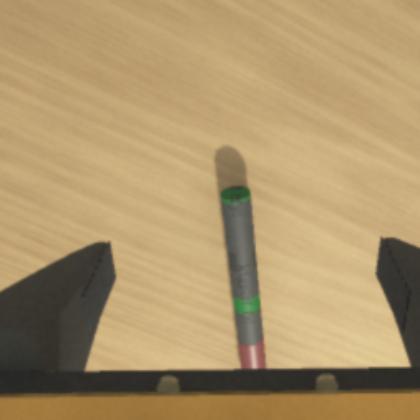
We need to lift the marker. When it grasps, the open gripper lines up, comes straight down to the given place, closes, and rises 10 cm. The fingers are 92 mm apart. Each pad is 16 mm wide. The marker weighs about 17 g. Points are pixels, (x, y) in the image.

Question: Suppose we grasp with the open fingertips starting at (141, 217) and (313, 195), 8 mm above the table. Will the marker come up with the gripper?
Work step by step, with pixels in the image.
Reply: Way in: clear.
The fingers overlap it by 8 mm from their tips.
Width at the pads: 15 mm
Once gripped, the pads press on it head-on.
Weight: about 17 g
Center of mass: (246, 298), 64 mm horizontally from the middle of where it's gripped
The pads can hold that.
Answer: Yes.
